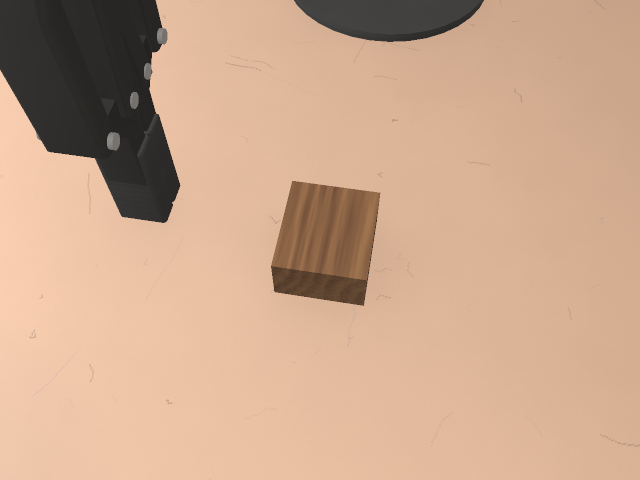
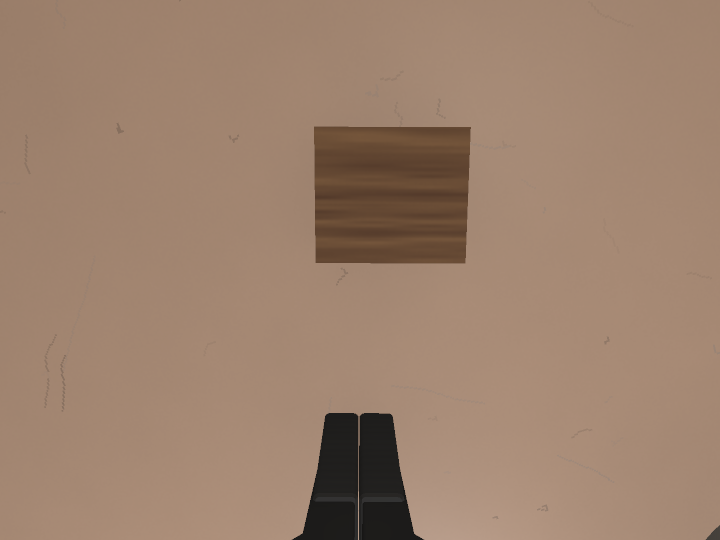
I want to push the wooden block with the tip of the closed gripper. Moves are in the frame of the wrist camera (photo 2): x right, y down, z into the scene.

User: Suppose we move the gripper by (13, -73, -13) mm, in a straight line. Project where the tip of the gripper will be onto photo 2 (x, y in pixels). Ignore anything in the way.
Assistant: (412, 152)

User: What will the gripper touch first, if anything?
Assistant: The wooden block

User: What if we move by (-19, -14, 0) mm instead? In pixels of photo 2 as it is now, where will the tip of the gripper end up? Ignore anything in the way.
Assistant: (284, 389)

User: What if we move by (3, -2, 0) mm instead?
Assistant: (370, 433)
